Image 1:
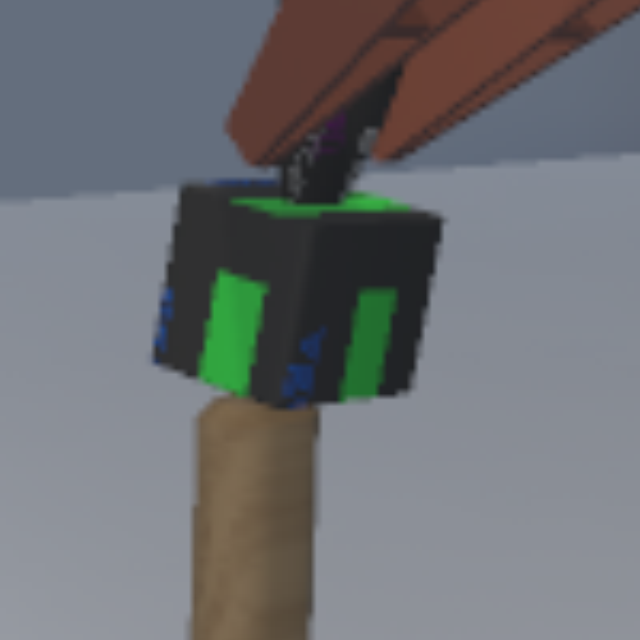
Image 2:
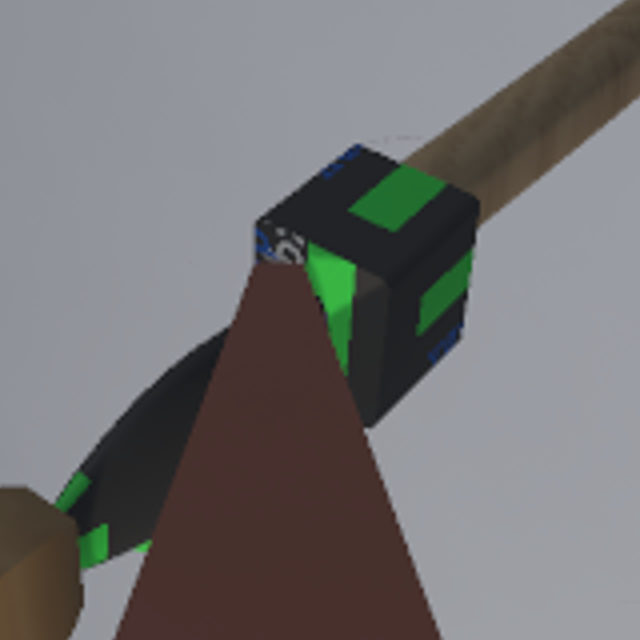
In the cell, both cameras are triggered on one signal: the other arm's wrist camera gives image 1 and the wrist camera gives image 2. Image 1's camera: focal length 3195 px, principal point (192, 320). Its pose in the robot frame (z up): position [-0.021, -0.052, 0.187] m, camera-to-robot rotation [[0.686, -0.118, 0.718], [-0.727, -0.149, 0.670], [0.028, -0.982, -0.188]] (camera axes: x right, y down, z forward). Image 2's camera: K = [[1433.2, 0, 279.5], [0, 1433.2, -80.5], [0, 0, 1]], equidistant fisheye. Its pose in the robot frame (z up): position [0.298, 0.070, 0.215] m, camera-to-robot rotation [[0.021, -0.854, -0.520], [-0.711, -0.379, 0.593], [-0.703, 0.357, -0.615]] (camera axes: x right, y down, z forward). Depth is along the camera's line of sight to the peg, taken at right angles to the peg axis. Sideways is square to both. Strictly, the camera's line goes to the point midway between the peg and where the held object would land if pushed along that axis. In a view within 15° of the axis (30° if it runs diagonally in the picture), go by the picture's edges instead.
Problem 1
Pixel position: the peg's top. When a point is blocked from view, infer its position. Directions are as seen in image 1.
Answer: (258, 396)
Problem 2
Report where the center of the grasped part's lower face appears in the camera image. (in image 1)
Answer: (282, 378)
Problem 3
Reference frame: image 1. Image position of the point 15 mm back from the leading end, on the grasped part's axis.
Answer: (311, 217)
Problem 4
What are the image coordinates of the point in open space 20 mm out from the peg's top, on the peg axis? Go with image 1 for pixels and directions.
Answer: (265, 179)
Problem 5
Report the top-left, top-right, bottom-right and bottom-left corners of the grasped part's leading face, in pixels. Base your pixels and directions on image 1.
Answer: (145, 361), (284, 347), (416, 394), (279, 411)
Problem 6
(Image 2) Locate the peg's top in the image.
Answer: (402, 223)
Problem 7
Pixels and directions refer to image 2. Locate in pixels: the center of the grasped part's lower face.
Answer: (408, 244)
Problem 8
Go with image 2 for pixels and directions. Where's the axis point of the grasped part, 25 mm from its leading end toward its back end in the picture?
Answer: (262, 373)
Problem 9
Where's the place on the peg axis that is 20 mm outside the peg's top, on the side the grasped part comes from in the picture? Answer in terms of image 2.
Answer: (270, 319)
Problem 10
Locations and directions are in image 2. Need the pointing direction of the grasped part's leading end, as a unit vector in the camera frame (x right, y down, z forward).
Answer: [0.61, -0.33, 0.72]
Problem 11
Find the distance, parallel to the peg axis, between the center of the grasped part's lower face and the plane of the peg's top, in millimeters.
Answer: 2.1 mm
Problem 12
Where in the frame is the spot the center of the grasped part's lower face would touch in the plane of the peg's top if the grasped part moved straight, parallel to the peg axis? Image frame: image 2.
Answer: (421, 234)
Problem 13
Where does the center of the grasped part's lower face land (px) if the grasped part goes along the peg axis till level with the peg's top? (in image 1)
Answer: (281, 400)
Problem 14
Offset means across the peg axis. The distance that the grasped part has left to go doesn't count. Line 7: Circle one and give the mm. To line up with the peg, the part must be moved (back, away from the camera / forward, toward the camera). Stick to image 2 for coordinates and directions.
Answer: Back, away from the camera, 1.5 mm
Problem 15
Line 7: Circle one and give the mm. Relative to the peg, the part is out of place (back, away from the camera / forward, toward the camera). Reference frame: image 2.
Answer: Forward, toward the camera, 1.5 mm
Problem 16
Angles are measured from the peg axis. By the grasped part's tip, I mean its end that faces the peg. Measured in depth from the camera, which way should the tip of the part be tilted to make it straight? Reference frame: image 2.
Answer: Toward the camera
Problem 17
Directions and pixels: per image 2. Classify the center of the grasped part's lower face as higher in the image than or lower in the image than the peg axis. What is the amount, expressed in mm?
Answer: Lower, 2.2 mm
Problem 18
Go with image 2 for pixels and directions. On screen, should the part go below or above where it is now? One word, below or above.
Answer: above
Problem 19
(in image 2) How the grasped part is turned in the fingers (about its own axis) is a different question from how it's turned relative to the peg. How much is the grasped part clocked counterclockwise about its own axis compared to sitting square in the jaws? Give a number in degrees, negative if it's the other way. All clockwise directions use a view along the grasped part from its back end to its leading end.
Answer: 0.0
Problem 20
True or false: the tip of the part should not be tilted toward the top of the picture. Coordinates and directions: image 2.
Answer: True
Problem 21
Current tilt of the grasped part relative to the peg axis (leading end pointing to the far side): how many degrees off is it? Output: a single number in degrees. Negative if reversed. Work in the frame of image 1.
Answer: 1.4
